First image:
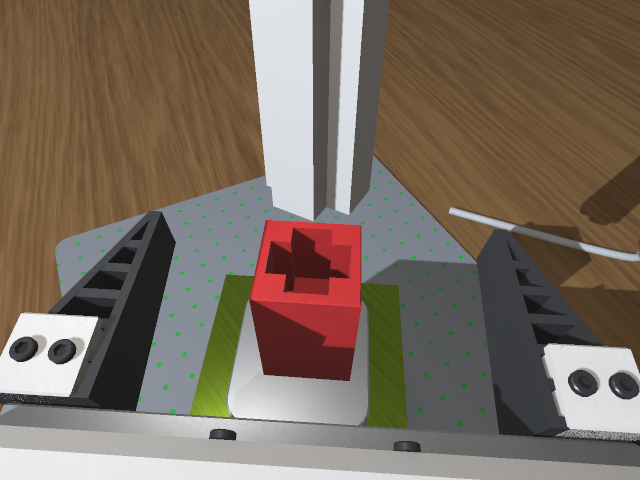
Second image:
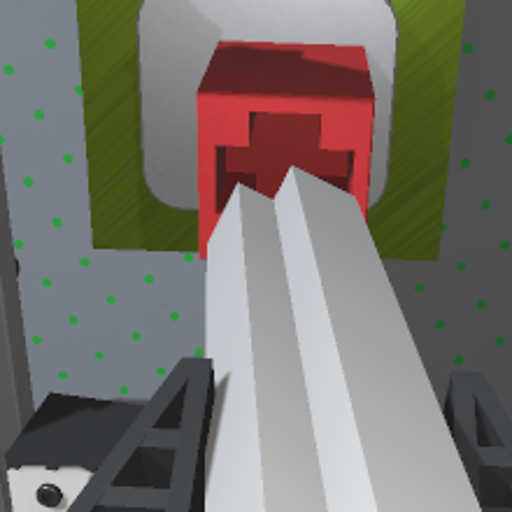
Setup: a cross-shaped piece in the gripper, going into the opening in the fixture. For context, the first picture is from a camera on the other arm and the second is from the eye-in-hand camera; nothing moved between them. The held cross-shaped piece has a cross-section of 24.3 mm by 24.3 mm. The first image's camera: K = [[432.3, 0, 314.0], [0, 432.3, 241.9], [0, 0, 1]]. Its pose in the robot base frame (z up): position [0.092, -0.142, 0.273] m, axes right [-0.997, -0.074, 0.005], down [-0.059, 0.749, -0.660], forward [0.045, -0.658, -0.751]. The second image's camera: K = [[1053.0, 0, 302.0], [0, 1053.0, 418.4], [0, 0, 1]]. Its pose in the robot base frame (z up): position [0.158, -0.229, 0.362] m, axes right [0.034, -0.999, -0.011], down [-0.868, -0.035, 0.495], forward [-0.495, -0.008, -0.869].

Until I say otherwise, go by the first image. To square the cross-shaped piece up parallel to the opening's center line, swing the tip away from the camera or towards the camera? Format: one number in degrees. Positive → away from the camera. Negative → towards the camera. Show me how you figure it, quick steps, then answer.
If it were straight, the cross-shaped piece would be seen about 48° from end-on
It's seen about 53° from end-on
Its back end leans 53 - 48 = 5° away from the camera, so its tip points towards the camera
=> 5

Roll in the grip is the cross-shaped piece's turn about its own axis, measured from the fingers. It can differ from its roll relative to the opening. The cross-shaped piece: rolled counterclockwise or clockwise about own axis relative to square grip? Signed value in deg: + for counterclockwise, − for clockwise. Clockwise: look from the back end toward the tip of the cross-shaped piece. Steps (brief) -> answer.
Across its tip, its midline runs from [281, 178] to [356, 203]
Square in the fingers, that would run from [275, 188] to [360, 192]
So it's rolled about 26° clockwise
=> -26

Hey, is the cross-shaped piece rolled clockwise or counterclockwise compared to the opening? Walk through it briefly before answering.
Across its tip, its midline runs from [281, 178] to [356, 203]
Matched to the opening, that would run from [275, 188] to [360, 192]
So it's rolled about 26° clockwise
=> clockwise

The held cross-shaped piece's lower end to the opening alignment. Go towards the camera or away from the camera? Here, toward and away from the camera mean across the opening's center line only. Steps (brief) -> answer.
The first image: tip at [317, 190], opening at [309, 259]
The second image: tip at [288, 244], opening at [283, 182]
Let g be the gap along the axis, d the offset away from the first image's camera, and s the offset to the right in the first image
s ≈ 2.2 mm
In the first image it looks 18.0 mm out along the axis: 0.63 g + 0.78 d - 0.01 s = 18.0
In the second image it looks 1.7 mm across the axis (right is positive): 0.99 d + 0.13 s = 1.7
Solving: g = 26.8 mm, d = 1.4 mm
=> towards
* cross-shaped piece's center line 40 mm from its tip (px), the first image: [318, 28]
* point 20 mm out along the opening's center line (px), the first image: [309, 212]
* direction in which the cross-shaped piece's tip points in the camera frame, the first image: [0.00, 0.72, 0.69]
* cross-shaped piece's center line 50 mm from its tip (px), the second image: [315, 381]
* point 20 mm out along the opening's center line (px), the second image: [280, 218]
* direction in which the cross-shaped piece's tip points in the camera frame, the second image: [-0.08, -0.48, 0.87]
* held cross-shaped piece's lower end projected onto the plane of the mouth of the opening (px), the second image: [291, 194]
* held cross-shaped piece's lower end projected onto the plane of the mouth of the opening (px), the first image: [316, 255]

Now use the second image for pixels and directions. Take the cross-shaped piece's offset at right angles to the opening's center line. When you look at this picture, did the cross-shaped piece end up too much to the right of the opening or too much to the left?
right
